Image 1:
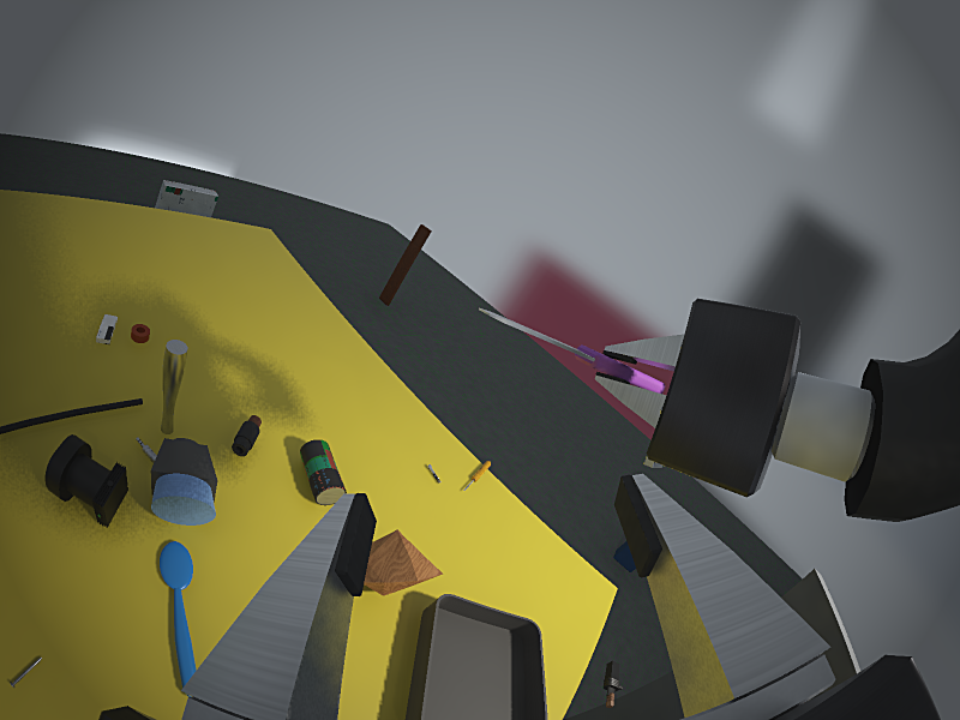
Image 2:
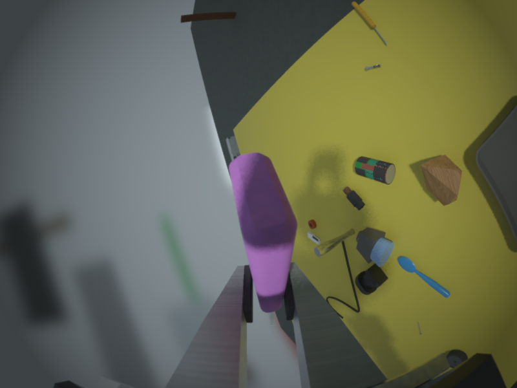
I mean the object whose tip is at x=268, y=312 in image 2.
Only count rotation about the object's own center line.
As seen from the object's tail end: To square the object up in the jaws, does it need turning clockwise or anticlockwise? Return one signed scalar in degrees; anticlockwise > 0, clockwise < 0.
-10
